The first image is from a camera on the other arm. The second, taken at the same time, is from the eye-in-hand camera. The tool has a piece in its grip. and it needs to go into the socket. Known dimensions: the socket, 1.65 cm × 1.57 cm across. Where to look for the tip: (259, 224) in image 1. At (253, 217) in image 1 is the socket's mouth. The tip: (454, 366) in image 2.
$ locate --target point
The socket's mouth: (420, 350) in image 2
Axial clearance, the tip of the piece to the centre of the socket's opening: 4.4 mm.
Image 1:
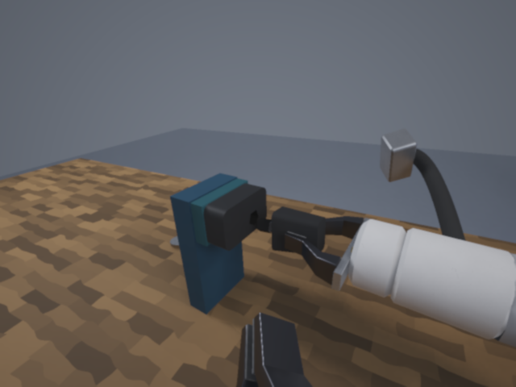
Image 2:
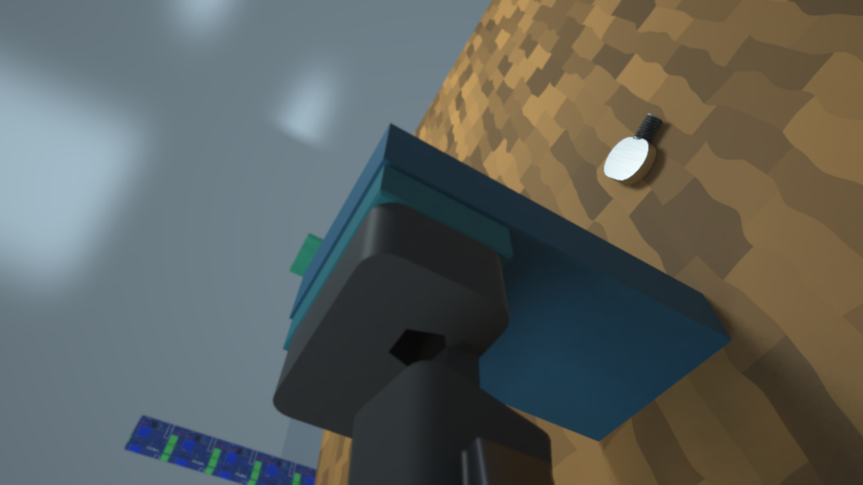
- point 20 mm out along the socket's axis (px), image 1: (270, 223)
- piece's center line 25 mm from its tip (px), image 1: (281, 228)
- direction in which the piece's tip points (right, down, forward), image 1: [-0.86, -0.10, 0.50]
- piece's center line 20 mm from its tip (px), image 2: (452, 427)
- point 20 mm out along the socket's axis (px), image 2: (417, 413)
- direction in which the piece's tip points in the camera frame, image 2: [0.05, -0.49, 0.87]
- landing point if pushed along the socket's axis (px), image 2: (453, 353)
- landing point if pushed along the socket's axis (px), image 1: (256, 223)
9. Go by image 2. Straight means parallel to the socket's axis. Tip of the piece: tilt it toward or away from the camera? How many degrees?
Toward, 6°
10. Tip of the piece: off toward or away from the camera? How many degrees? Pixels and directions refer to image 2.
Away, 6°
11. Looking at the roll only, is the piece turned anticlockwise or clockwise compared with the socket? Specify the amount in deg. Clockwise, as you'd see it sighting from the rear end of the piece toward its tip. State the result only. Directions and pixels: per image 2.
9° clockwise
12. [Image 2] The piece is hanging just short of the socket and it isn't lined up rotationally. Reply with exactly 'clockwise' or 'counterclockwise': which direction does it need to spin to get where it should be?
counterclockwise
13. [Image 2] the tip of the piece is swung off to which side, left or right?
right
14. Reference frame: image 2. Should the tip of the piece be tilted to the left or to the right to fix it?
The tip should be tilted to the left.
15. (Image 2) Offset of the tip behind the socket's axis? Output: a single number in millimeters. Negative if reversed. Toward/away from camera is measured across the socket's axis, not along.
1.2
